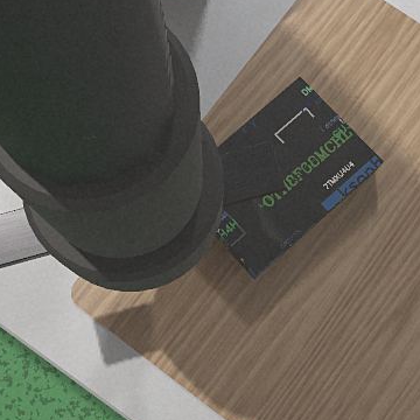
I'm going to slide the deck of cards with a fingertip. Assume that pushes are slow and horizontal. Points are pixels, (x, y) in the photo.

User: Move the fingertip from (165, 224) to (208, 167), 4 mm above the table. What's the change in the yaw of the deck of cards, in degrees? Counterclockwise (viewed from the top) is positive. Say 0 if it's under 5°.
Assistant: -26
